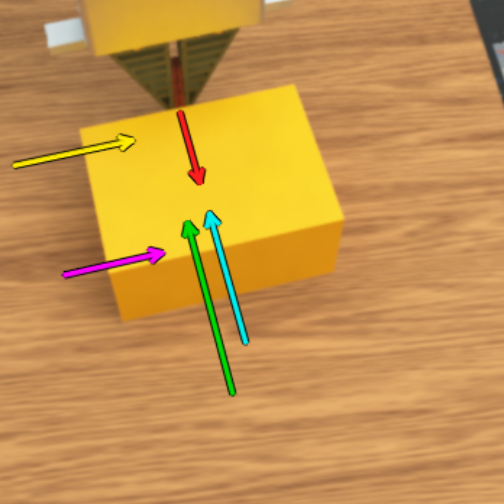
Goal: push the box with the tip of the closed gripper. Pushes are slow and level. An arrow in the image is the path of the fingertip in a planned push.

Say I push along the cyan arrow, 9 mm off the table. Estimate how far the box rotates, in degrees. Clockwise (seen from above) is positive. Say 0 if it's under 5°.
0

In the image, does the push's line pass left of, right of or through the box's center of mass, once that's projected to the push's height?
Through it

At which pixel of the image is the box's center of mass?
(209, 201)

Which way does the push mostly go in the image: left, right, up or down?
up

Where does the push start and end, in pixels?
From (245, 342) to (209, 213)
